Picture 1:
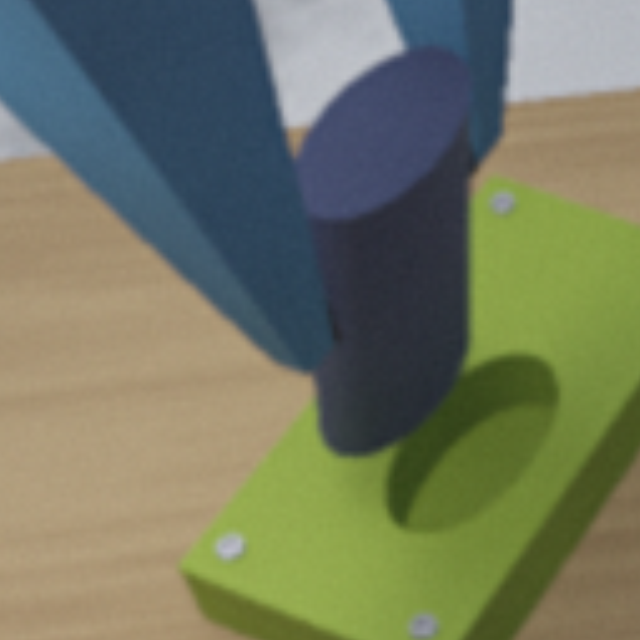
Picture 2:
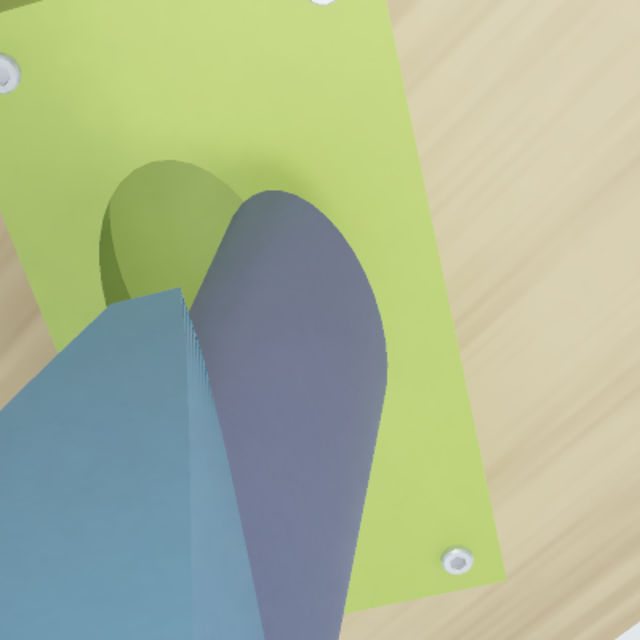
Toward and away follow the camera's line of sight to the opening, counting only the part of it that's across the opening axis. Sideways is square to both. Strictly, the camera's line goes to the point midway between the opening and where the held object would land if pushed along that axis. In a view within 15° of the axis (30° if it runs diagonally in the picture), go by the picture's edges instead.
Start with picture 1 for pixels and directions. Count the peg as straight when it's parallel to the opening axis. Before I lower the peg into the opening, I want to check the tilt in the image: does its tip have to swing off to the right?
Yes
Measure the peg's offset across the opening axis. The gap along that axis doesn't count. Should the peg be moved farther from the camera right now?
No
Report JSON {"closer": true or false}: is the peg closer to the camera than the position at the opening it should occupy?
{"closer": false}
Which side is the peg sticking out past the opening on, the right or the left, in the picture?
left
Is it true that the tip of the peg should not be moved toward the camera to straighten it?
No
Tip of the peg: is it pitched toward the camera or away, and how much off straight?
Away, 9°
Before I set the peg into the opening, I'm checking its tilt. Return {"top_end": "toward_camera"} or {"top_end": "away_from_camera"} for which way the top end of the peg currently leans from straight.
{"top_end": "toward_camera"}
